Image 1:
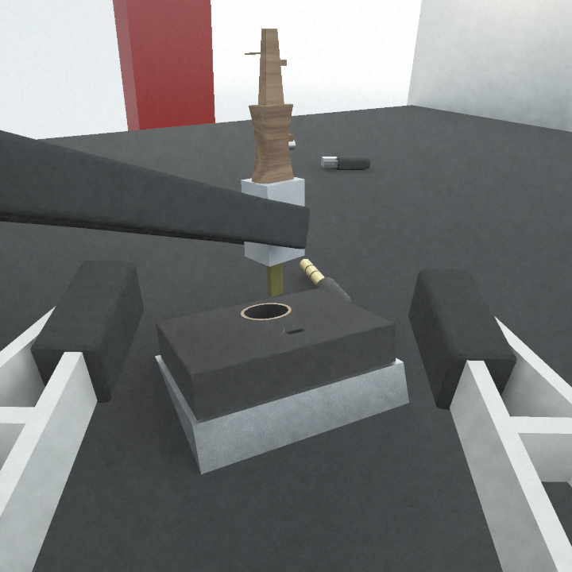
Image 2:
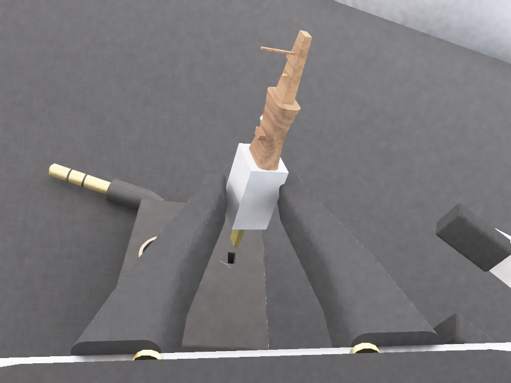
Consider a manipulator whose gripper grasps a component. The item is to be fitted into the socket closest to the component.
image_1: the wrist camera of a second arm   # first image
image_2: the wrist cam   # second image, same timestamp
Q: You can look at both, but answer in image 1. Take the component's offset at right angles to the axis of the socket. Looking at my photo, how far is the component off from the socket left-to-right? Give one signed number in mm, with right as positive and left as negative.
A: -6.2 mm

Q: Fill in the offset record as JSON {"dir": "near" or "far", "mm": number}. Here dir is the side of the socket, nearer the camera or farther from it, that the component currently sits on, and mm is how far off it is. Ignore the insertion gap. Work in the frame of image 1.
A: {"dir": "near", "mm": 2.5}

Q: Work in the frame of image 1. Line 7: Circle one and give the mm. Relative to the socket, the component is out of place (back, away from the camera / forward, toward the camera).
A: Forward, toward the camera, 2.5 mm

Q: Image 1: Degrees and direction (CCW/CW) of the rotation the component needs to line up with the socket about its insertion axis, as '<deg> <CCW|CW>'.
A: 15 CW

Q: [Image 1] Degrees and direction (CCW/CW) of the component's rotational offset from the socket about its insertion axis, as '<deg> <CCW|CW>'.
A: 15 CCW

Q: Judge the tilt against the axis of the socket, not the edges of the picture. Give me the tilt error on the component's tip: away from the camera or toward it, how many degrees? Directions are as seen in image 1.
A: Away from the camera, 8°

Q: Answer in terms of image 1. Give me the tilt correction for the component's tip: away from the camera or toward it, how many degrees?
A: Toward the camera, 8°

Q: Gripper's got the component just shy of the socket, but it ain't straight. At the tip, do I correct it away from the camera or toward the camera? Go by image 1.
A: Toward

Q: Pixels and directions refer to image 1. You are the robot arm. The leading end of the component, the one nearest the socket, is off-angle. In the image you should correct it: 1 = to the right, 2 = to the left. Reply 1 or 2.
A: 1

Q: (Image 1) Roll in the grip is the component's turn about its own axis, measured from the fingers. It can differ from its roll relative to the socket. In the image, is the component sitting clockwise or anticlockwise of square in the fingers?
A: anticlockwise

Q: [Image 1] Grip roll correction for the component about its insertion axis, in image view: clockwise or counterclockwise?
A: clockwise

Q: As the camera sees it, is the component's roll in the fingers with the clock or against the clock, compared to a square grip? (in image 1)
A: against the clock
